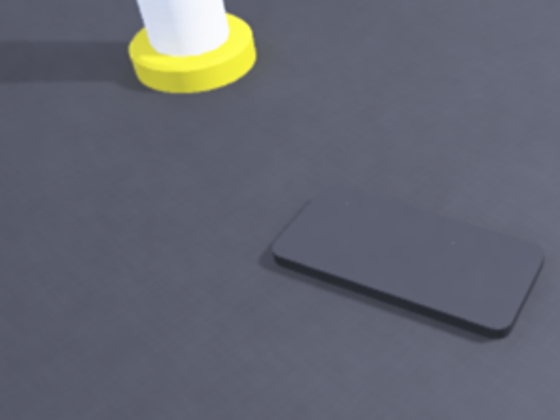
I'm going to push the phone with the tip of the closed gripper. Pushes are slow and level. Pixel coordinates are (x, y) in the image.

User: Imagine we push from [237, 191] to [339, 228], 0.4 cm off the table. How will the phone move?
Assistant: It slides along with almost no turn.

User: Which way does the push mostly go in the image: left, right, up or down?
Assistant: right
